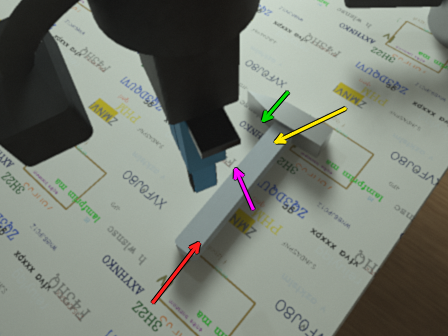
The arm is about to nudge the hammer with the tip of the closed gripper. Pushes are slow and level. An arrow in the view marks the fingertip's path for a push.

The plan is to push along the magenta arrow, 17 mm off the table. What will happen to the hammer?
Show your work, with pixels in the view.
The push goes from (252, 208) to (235, 169).
In the view, it goes mostly up.
The center of mass is at (287, 130).
The push's line passes left of the center of mass.
Pushing up, left of the center of mass, turns it clockwise.
Answer: It slides, and turns clockwise by about 20° (seen from above).
